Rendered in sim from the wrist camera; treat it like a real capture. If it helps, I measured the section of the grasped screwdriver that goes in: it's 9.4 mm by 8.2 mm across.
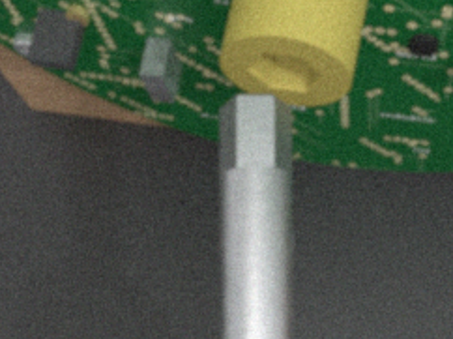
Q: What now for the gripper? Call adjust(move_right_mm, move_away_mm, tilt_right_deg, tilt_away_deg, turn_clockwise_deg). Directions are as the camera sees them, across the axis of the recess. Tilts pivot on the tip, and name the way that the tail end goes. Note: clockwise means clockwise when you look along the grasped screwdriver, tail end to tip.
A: adjust(3.0, 2.1, -12, -2, -7)
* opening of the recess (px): (285, 73)
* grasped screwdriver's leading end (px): (255, 104)
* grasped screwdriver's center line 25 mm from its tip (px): (256, 290)
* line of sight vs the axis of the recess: 63°
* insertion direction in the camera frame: [0.20, -0.97, 0.15]
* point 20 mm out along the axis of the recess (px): (256, 212)
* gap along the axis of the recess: 6.2 mm
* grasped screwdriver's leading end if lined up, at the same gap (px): (276, 115)
